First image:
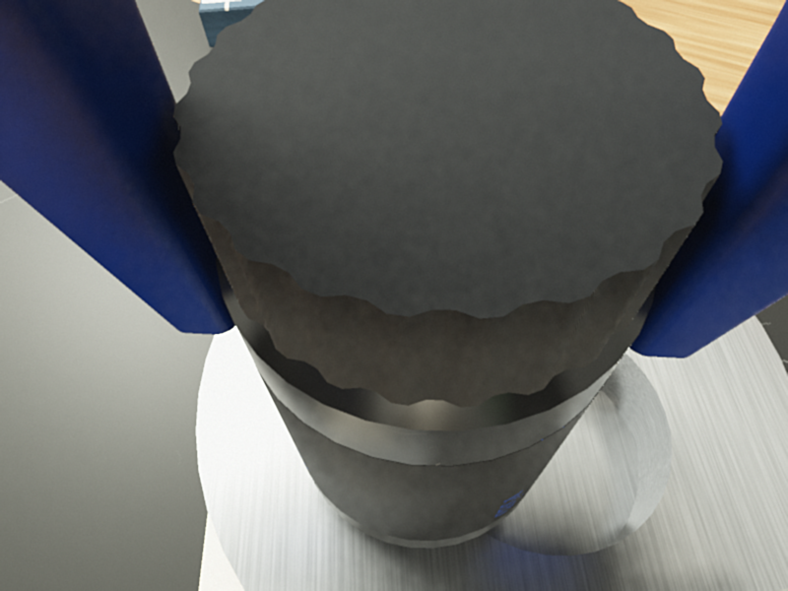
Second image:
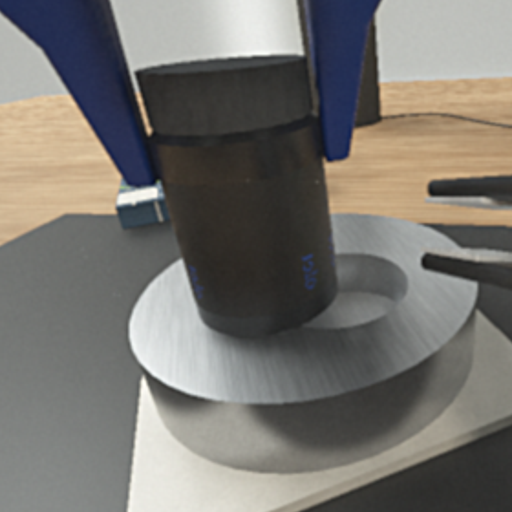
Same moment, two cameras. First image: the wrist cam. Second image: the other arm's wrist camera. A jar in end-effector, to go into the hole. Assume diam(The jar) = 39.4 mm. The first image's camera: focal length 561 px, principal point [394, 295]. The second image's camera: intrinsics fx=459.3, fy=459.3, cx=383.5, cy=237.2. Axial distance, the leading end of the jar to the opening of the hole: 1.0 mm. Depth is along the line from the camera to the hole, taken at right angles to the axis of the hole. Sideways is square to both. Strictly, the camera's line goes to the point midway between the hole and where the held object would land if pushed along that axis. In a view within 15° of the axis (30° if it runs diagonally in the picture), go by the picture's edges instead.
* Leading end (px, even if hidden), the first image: [421, 421]
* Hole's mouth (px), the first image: [541, 419]
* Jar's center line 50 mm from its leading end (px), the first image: [434, 221]
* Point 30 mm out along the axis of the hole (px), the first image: [591, 330]
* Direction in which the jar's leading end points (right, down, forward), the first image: [0.02, 0.55, 0.83]
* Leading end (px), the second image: [271, 299]
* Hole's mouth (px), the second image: [339, 285]
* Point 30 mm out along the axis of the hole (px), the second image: [328, 192]
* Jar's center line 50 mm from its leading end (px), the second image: [236, 124]
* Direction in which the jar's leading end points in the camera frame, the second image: [0.06, 0.90, 0.44]
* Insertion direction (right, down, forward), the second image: [0.06, 0.90, 0.44]
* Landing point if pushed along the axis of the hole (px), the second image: [271, 301]
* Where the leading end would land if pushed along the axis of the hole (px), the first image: [420, 423]
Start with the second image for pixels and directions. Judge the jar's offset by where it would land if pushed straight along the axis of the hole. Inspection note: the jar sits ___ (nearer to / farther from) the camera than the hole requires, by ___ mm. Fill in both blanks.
Nearer to, 2 mm
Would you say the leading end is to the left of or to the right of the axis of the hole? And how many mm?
Left, 20 mm
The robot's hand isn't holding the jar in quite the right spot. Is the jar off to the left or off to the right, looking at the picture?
It's off to the left.
